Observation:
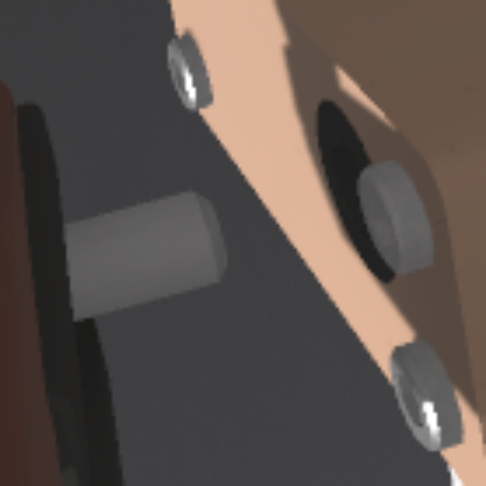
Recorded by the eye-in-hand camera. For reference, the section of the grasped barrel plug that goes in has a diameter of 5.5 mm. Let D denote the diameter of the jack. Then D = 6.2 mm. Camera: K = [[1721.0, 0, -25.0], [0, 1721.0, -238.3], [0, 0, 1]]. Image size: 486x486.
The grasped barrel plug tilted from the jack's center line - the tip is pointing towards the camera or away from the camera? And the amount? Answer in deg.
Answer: Towards, 5 degrees
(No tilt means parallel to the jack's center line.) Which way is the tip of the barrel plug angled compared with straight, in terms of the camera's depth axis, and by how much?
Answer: Toward the camera, 5°
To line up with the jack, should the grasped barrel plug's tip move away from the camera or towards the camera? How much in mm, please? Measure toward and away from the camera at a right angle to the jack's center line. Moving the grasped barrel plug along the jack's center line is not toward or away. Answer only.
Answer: 0.0 mm
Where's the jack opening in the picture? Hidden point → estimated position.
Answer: (355, 190)
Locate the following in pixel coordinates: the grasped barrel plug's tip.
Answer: (218, 232)
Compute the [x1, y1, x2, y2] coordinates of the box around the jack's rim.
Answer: [333, 140, 377, 240]
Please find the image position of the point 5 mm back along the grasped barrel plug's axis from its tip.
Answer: (137, 254)
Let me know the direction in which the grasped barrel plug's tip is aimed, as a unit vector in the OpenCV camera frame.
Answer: [0.97, -0.25, 0.03]
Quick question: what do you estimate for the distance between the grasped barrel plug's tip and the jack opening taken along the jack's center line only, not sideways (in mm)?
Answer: 8.8 mm
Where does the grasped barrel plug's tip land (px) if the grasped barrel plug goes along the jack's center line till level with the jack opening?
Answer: (354, 189)
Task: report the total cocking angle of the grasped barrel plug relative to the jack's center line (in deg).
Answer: 5 degrees
